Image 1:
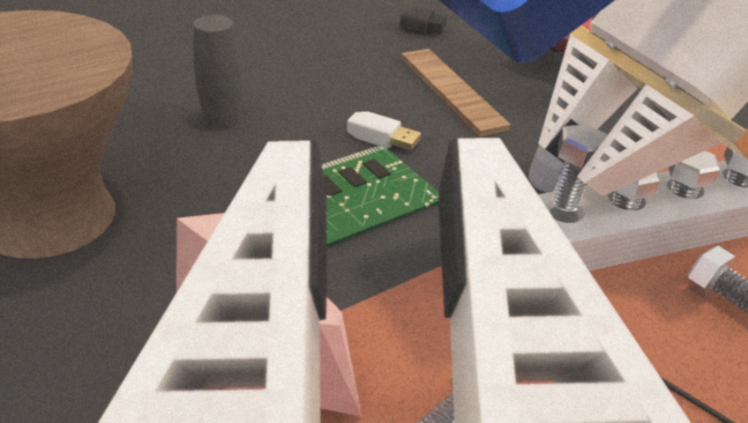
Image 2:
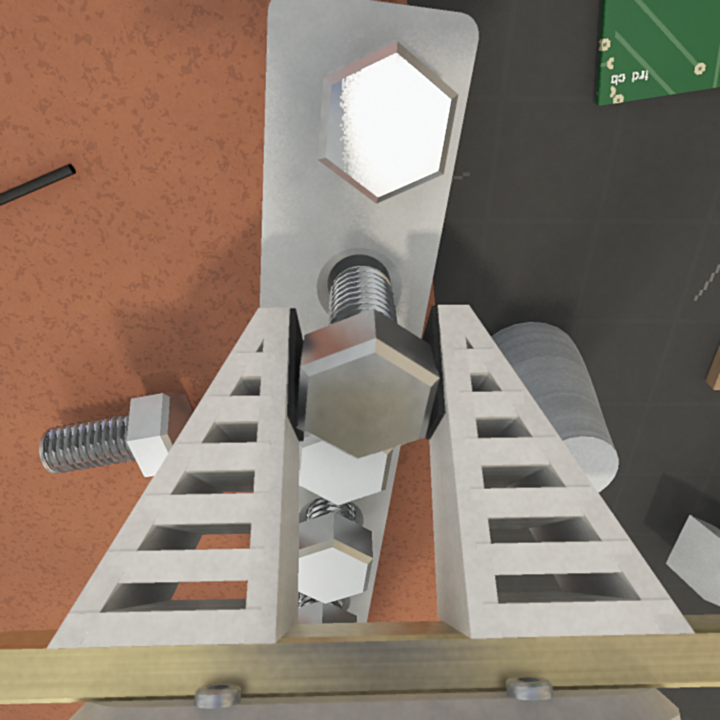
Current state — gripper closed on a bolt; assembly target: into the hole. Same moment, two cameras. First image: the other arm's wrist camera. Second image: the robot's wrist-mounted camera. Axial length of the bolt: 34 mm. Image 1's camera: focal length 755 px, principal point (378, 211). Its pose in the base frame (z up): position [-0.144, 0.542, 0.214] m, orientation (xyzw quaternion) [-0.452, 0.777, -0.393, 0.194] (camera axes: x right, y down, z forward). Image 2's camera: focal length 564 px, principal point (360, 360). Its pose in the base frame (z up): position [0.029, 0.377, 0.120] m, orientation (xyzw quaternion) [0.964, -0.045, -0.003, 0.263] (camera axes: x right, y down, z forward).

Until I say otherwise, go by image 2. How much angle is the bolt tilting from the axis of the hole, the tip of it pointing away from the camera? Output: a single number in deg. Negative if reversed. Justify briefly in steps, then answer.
If it were straight, the bolt would be seen about 24° from end-on
It's seen about 28° from end-on
Its tail end leans 28 - 24 = 4° further from the camera, so its tip points nearer to the camera
=> -4

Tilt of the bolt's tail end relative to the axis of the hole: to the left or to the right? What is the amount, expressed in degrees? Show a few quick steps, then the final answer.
Tip at (361, 293)
30 mm back along its center line: (365, 391)
If it were straight, that would be at (365, 379)
The difference has a component of 1.1 px to the left
At about 7.05 px/mm, that's 1.1 / 7.05 = 0.2 mm
Its tail end leans asin(0.2 / 30) = 0° that way
=> 0°

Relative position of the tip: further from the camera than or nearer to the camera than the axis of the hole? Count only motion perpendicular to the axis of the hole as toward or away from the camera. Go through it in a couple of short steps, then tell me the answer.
Image 2: tip at (361, 293), hole at (359, 288)
Image 1: tip at (564, 203), hole at (564, 211)
Let g be the gap along the axis, d the offset away from image 2's camera, and s the offset to the right in image 2
s ≈ 0.4 mm
In image 2 it looks 0.9 mm out along the axis: 0.4 g + 0.92 d = 0.9
In image 1 it looks 2.9 mm out along the axis: 0.81 g + 0.43 d + 0.39 s = 2.9
Solving: g = 3.7 mm, d = -0.6 mm
=> Nearer

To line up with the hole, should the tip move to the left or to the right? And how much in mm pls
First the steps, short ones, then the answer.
Tip at (361, 293), hole at (359, 288)
Gap along the axis ≈ 3.8 mm
Pushed straight in, it lands at (361, 285)
Its miss has a component of 2.0 px to the right
Scale that way ≈ 5.19 px/mm
Offset = 2.0 / 5.19 = 0.4 mm
=> Left, 0.4 mm

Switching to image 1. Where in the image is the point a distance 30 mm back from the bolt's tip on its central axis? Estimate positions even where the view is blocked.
(584, 143)

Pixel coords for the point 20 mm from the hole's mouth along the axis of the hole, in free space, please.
(574, 172)

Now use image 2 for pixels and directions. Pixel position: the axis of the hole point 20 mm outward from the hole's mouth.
(361, 337)

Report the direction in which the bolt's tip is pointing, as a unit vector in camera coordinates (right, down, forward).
[-0.02, -0.57, 0.82]

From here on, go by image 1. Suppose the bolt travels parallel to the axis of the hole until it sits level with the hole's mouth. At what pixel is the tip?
(563, 210)
